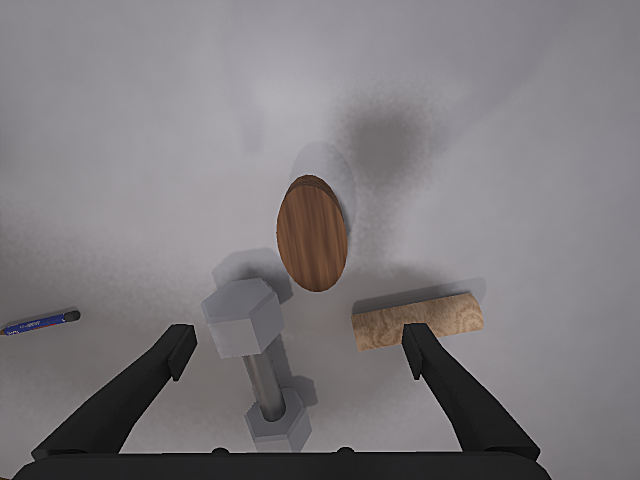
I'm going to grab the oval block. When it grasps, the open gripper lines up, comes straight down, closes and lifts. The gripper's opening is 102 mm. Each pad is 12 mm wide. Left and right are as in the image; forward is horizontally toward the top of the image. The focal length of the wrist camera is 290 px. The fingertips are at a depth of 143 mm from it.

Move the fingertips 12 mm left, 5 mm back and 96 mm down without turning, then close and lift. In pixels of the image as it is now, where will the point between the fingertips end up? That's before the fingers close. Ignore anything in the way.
(291, 255)

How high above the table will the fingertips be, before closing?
19 mm

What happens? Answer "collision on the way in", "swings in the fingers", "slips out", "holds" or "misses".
holds

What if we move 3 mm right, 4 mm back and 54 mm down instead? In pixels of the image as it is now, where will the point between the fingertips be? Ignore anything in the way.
(309, 282)

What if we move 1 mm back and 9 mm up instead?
(298, 349)
